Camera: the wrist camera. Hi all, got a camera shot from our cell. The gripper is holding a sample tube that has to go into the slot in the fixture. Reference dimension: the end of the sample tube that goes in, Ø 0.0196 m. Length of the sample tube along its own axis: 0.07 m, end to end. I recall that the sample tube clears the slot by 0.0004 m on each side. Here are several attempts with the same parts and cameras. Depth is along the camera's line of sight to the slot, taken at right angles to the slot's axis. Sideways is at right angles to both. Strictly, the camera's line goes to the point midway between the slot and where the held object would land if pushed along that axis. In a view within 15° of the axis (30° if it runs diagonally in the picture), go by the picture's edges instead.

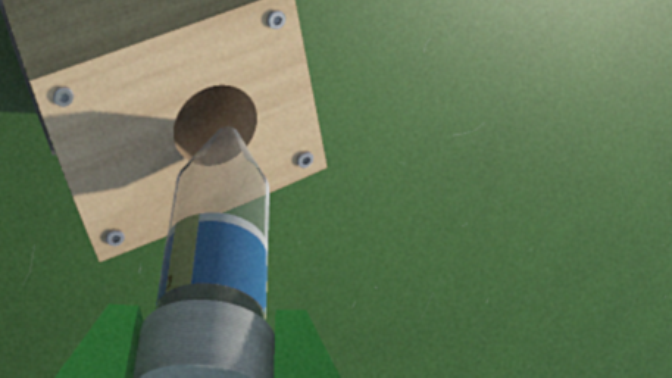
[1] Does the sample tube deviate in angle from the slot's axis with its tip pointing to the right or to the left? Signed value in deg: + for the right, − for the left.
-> 28
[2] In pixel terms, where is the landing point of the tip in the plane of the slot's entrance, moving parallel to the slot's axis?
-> [225, 132]

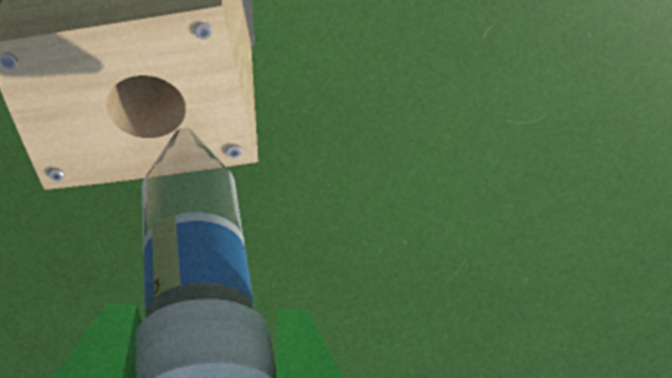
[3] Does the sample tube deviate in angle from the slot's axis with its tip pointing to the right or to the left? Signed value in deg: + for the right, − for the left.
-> -5
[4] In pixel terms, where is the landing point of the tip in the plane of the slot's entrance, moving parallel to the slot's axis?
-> [187, 85]

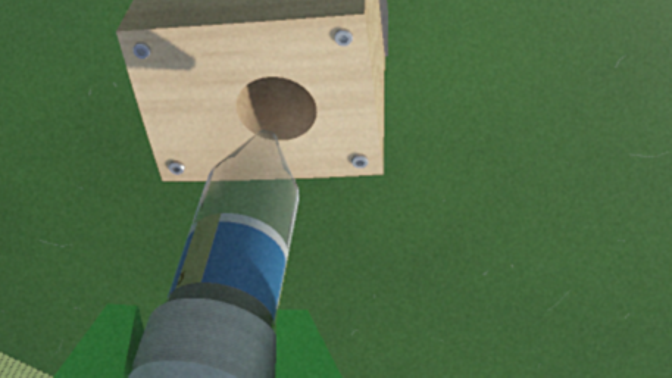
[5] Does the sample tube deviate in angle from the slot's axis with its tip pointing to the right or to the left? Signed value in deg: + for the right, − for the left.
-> 2
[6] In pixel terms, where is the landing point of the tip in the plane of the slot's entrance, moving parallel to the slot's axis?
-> [275, 90]

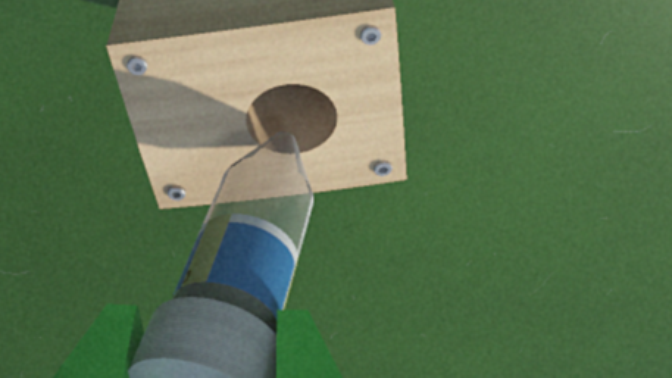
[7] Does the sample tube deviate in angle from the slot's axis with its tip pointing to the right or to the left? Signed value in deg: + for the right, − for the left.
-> 14
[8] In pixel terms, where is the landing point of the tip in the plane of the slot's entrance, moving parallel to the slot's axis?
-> [284, 137]

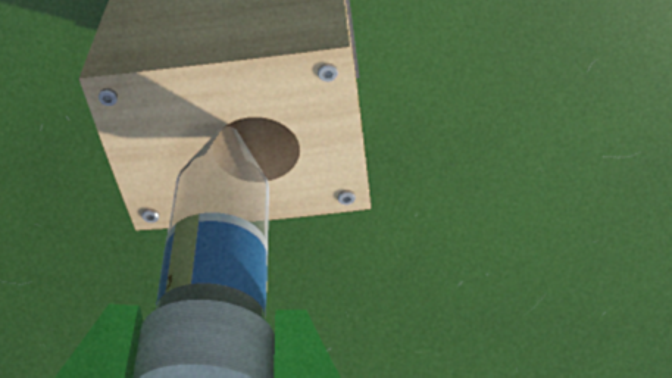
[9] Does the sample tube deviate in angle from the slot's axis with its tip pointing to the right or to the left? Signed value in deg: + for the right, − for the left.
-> 0
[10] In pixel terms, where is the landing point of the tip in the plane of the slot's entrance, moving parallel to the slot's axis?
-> [228, 130]

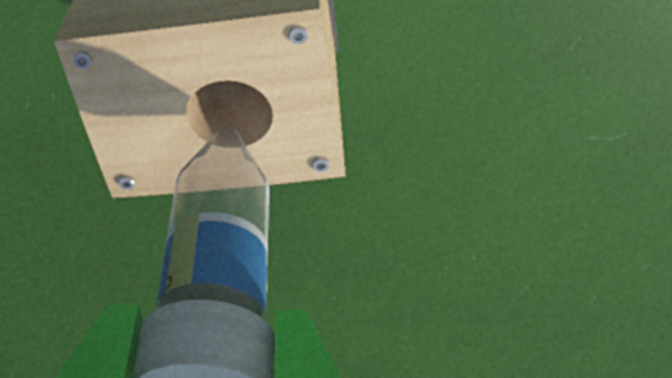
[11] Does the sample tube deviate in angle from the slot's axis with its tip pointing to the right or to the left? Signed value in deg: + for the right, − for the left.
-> 0
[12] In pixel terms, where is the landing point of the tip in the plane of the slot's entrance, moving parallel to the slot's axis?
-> [229, 115]

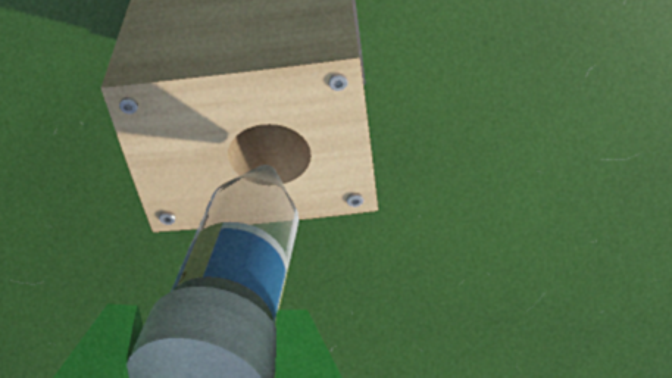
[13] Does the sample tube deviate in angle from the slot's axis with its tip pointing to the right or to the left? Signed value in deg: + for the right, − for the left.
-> 8
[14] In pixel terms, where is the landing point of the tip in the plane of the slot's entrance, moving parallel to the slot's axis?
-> [267, 147]

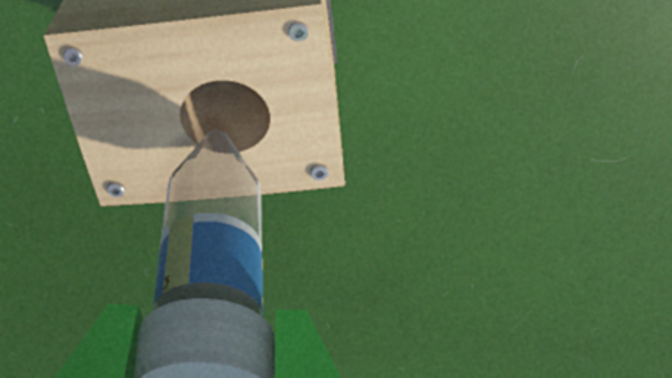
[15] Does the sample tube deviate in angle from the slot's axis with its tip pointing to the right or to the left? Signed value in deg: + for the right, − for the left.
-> -2
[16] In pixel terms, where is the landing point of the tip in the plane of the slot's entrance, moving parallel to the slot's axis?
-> [217, 137]
